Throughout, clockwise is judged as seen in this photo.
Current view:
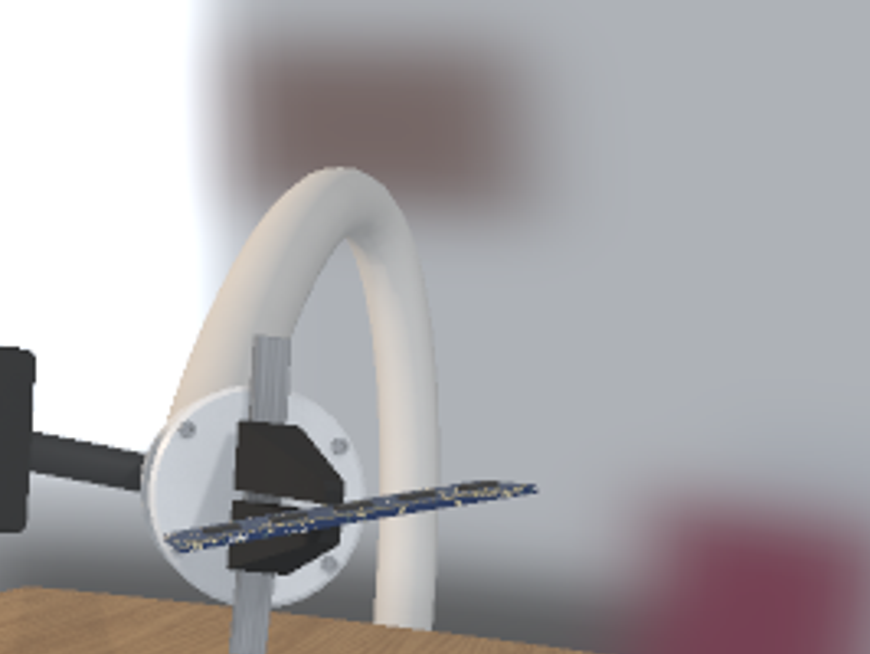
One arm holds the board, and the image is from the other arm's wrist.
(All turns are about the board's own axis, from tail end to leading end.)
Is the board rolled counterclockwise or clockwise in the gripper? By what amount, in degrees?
15° counterclockwise

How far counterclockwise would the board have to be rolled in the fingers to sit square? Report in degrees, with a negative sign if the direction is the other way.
-15
